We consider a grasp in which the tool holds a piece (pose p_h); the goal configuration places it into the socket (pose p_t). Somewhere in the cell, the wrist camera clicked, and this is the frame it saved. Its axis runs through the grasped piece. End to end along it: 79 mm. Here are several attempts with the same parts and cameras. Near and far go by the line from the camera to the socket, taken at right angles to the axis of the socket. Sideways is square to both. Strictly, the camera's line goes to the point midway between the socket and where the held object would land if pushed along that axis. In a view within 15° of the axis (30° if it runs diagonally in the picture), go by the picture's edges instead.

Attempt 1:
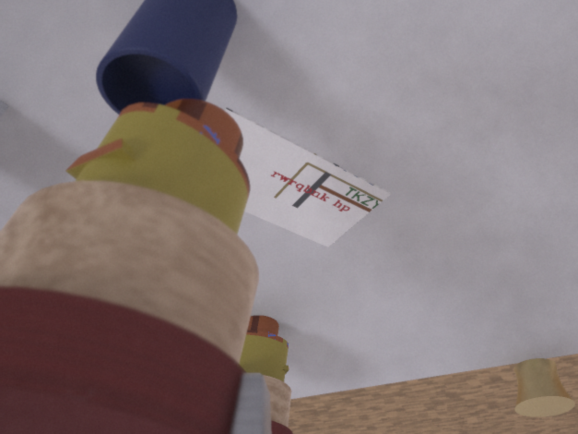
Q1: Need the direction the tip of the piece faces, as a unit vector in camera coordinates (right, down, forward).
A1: [0.05, -0.69, 0.72]
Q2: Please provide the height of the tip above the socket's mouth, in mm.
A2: 5

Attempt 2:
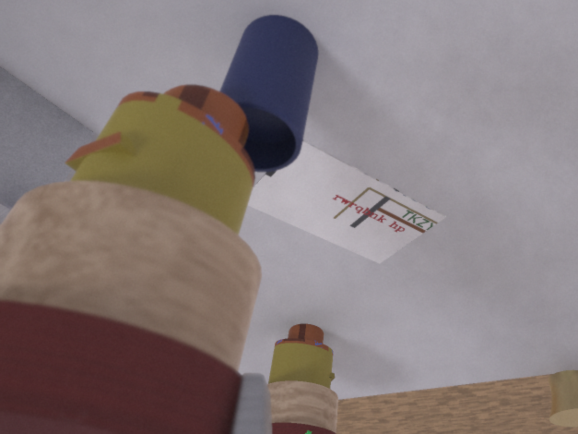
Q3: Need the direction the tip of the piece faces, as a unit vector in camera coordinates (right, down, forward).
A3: [0.08, -0.74, 0.66]
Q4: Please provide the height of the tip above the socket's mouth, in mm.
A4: 4

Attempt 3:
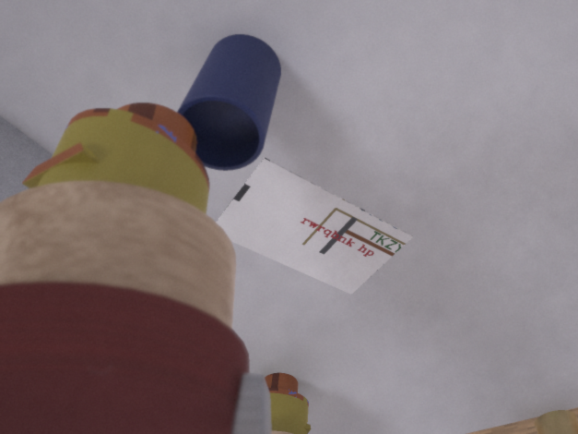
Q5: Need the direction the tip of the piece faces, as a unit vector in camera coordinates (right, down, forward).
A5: [-0.14, -0.68, 0.72]
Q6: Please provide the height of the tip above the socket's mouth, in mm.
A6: 12

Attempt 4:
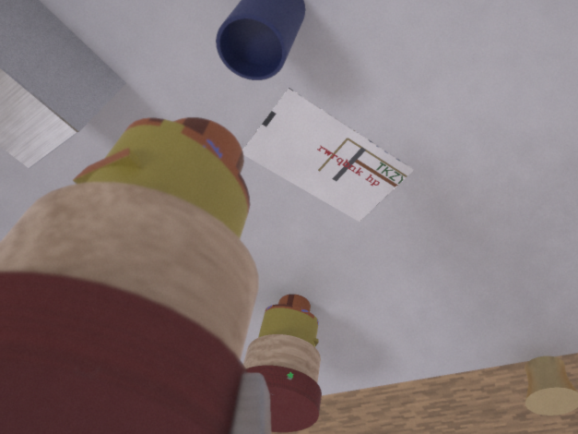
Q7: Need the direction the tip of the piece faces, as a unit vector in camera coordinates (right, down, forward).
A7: [0.03, -0.62, 0.79]
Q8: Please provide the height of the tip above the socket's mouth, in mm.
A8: 65

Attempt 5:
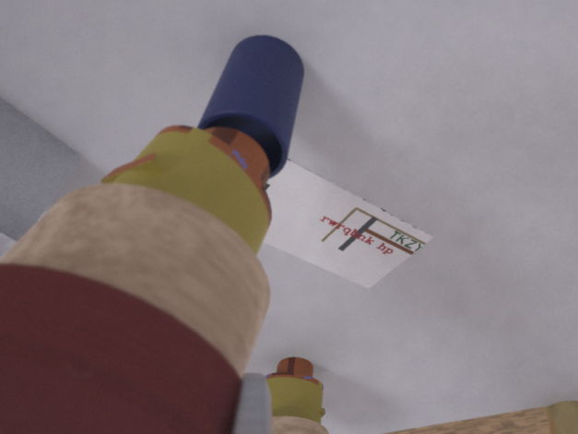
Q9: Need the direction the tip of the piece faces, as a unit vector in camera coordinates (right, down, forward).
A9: [0.14, -0.57, 0.81]
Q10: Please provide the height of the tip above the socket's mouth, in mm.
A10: 5

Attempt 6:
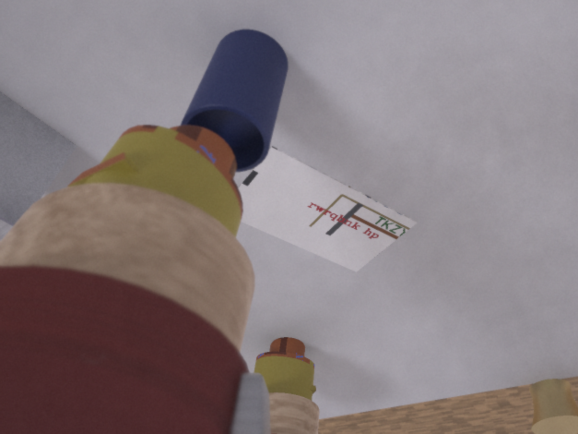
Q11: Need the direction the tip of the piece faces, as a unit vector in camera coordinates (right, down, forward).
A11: [0.00, -0.58, 0.81]
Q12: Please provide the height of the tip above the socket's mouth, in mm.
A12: 12

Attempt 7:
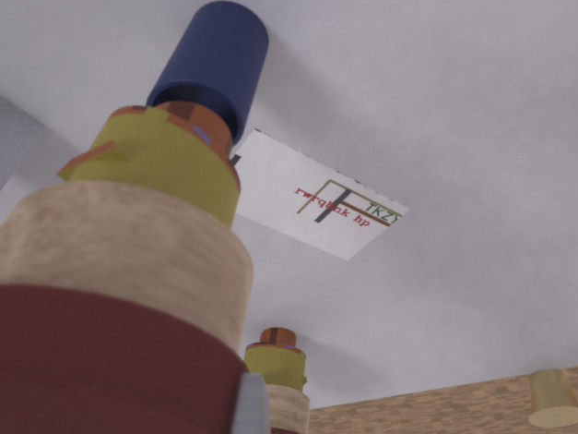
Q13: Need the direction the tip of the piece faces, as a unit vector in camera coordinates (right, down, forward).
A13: [0.00, -0.68, 0.73]
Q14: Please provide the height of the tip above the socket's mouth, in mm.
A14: 6
